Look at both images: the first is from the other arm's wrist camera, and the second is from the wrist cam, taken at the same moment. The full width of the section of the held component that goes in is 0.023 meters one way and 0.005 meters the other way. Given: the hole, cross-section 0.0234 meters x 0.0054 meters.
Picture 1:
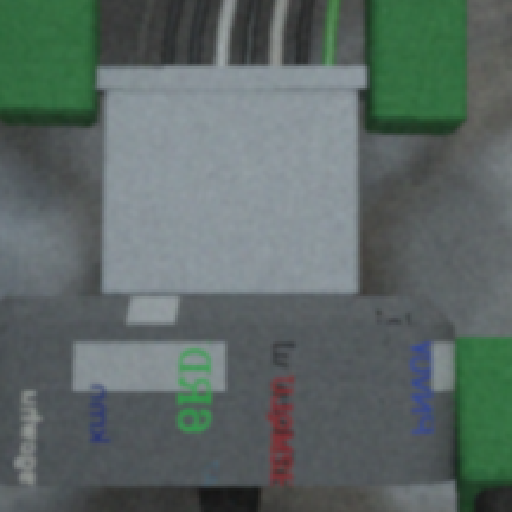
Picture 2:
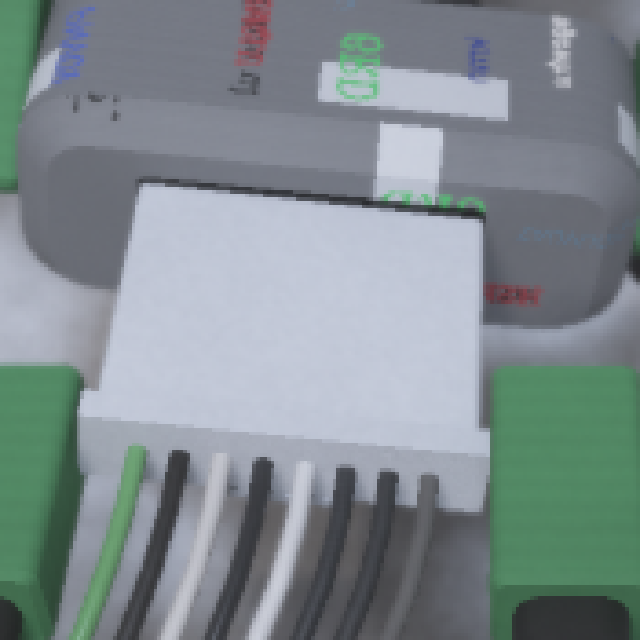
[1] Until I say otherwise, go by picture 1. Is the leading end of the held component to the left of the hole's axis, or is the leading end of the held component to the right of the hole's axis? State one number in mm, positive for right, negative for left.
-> 0.0
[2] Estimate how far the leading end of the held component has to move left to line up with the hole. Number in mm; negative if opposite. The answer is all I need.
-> 0.0
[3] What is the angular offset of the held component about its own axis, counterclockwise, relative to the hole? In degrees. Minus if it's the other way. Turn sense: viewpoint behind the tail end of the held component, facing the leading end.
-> -1
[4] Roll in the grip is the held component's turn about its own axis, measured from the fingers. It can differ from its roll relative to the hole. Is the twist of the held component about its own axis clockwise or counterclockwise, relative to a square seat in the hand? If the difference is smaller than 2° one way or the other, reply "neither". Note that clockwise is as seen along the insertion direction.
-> Clockwise
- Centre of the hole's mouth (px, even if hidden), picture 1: (231, 298)
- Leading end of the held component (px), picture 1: (231, 296)
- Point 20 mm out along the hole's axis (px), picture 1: (233, 82)
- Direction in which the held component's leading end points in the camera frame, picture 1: [0.00, 1.00, -0.09]
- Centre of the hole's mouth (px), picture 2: (311, 222)
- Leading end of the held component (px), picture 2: (310, 225)
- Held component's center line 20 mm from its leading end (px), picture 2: (285, 456)
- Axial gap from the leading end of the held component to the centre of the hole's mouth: 0.2 mm
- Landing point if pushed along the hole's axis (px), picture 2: (311, 224)
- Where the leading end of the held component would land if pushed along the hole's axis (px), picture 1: (231, 298)
